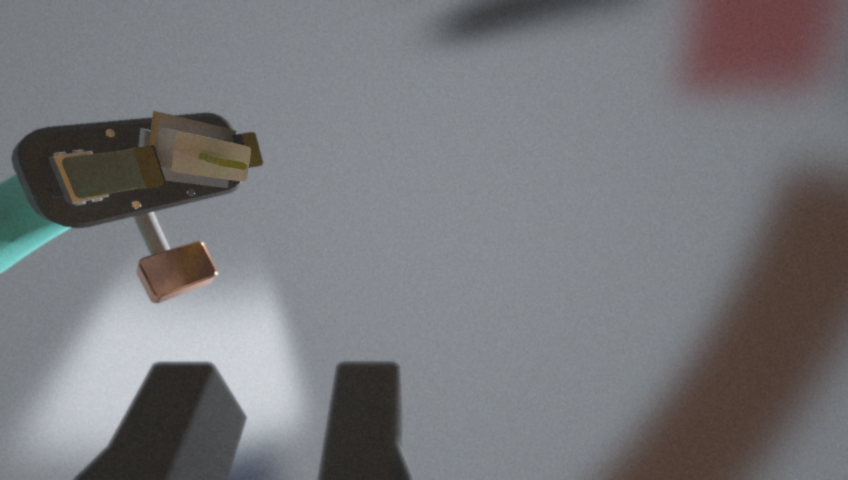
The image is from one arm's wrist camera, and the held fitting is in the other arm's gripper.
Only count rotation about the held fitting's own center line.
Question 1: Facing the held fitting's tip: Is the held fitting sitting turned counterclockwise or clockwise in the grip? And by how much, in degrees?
clockwise, 20 degrees

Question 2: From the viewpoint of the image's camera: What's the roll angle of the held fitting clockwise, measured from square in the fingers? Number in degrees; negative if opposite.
20
